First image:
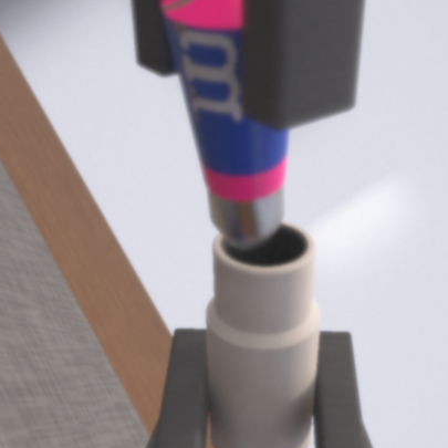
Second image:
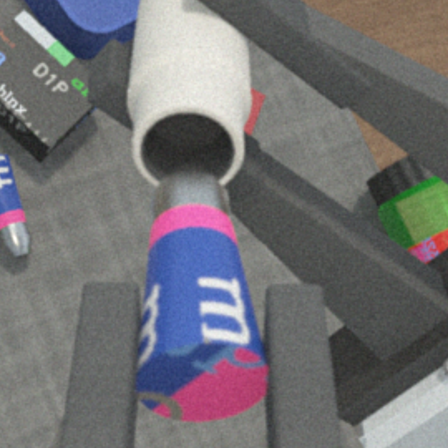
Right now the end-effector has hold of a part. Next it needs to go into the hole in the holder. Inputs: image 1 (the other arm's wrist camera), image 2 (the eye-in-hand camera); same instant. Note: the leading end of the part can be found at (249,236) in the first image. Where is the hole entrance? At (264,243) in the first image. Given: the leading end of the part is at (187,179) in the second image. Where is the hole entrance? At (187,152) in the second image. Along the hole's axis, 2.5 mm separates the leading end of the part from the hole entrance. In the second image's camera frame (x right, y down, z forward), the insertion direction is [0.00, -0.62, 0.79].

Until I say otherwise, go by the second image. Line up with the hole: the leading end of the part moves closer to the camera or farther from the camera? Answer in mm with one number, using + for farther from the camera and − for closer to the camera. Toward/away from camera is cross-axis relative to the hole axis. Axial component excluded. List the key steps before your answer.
The second image: leading end at (187,179), hole at (187,152)
The first image: leading end at (249,236), hole at (264,243)
Let g be the gap along the axis, d the offset away from the second image's camera, and s the offset to the right in the second image
s ≈ 0.2 mm
In the second image it looks 4.1 mm out along the axis: 0.57 g + 0.82 d = 4.1
In the first image it looks 1.0 mm out along the axis: 0.85 g - 0.33 d - 0.41 s = 1.0
Solving: g = 2.5 mm, d = 3.2 mm
Final answer: -3.2
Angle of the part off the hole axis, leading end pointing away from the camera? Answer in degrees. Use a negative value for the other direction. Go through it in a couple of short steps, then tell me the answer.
Leading end at (187,179)
30 mm back along its center line: (199,340)
If it were straight, that would be at (183,319)
The difference has a component of 22.4 px farther from the camera
At about 5.6 px/mm, that's 22.4 / 5.6 = 4.0 mm
Its back end leans asin(4.0 / 30) = 8° that way, so its leading end points closer to the camera
Final answer: -8
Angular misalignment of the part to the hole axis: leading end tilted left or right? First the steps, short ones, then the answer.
Leading end at (187,179)
30 mm back along its center line: (199,340)
If it were straight, that would be at (183,319)
The difference has a component of 17.6 px right
At about 7.8 px/mm, that's 17.6 / 7.8 = 2.3 mm
Its back end leans asin(2.3 / 30) = 4° that way, so its leading end points left
Final answer: left
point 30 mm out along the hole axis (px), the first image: (268,56)
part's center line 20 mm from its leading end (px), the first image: (240,123)
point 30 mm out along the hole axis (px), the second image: (182,286)
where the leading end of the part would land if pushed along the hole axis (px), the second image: (188,170)
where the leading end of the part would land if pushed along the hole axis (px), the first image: (248,250)
